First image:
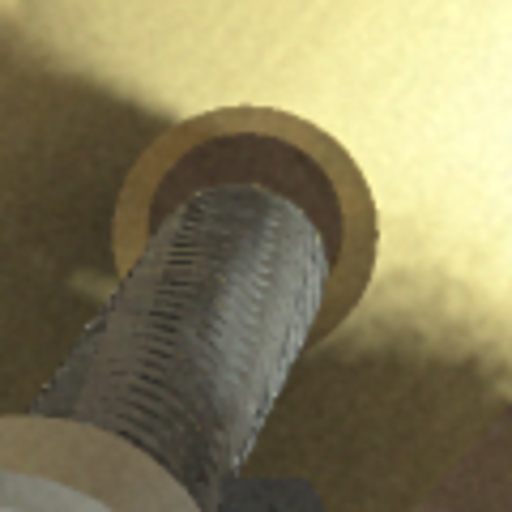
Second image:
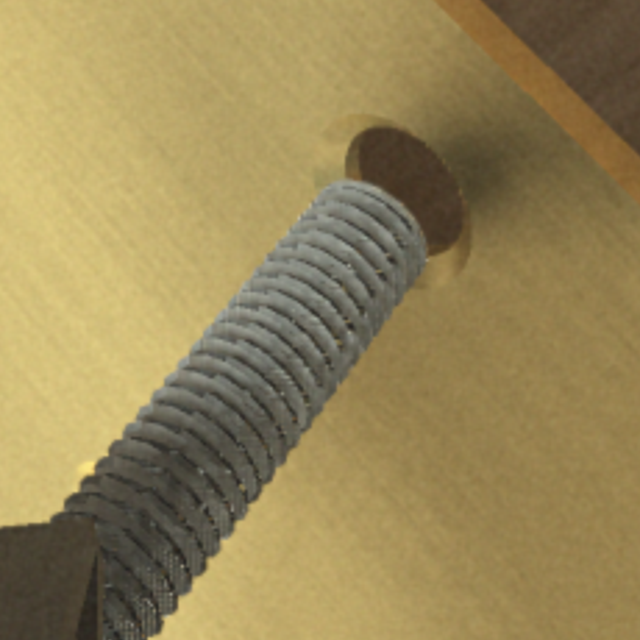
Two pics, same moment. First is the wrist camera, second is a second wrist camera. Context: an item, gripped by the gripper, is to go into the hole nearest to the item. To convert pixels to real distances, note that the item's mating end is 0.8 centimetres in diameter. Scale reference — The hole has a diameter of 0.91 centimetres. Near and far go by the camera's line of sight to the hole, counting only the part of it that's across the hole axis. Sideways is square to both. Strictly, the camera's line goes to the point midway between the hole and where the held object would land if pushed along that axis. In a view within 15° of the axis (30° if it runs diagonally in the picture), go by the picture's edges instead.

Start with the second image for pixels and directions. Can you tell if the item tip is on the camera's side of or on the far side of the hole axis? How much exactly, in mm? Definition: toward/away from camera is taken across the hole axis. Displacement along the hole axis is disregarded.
0 mm
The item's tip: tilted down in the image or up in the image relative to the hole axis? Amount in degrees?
up, 10.8°
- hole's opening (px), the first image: [245, 236]
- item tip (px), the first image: [242, 264]
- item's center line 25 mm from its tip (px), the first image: [114, 477]
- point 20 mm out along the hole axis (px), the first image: [253, 362]
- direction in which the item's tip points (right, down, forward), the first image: [0.21, -0.34, 0.92]
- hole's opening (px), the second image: [389, 202]
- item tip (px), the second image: [374, 226]
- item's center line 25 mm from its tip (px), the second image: [130, 542]
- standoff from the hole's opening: 3 mm
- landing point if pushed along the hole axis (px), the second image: [398, 207]
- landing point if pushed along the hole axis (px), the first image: [241, 250]
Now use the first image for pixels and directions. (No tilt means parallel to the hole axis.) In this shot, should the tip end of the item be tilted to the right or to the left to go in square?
It should be tilted to the left.
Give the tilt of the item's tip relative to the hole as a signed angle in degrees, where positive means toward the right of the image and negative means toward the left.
+11.3°
